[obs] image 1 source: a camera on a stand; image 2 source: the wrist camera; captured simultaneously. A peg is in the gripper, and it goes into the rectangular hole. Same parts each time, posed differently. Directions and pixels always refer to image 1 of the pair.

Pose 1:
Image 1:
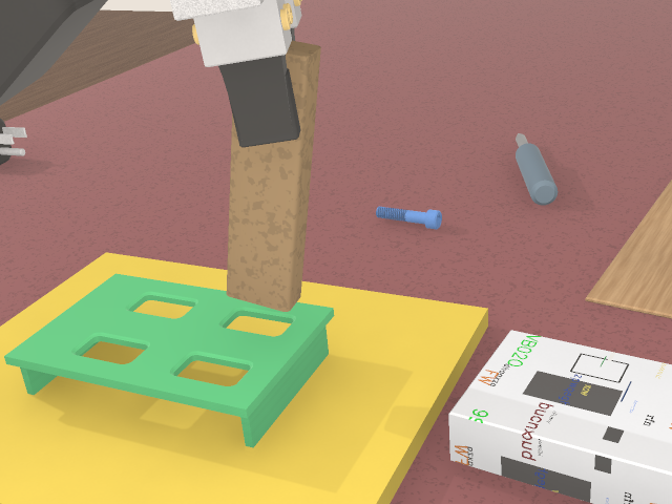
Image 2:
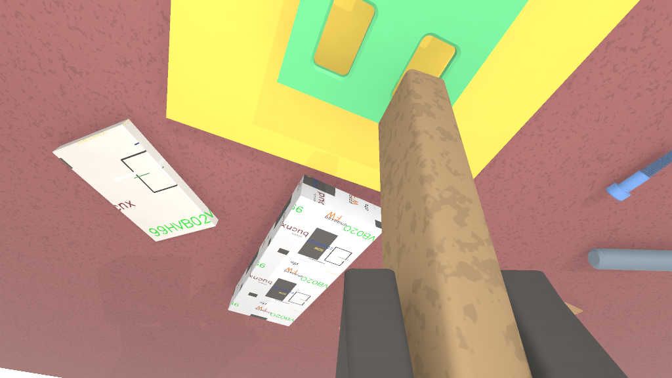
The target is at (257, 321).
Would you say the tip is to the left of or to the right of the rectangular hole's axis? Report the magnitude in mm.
3 mm right
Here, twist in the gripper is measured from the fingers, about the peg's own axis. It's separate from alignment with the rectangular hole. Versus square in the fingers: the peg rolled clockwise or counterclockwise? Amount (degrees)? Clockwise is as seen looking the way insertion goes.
17° clockwise
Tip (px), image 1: (263, 295)
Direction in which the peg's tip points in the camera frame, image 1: [-0.09, 0.87, 0.49]

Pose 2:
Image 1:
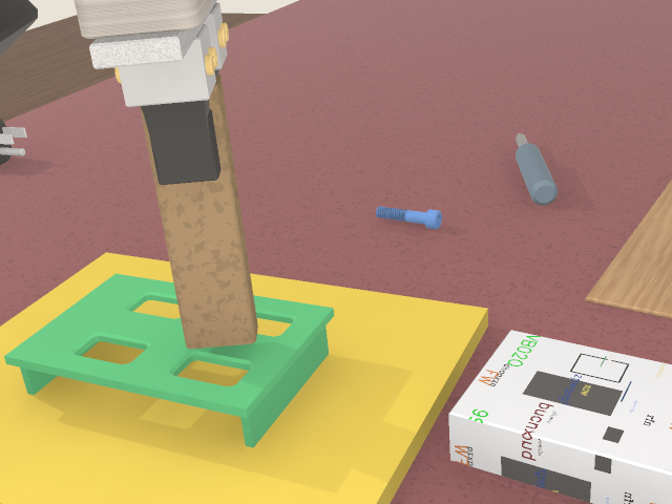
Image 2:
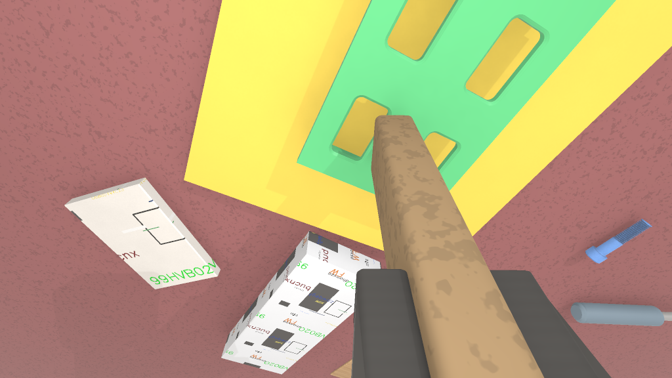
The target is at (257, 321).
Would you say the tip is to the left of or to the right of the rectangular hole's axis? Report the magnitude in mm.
13 mm left
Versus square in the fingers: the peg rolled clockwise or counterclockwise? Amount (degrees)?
0°
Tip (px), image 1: (222, 336)
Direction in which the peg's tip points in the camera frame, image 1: [0.09, 0.89, 0.44]
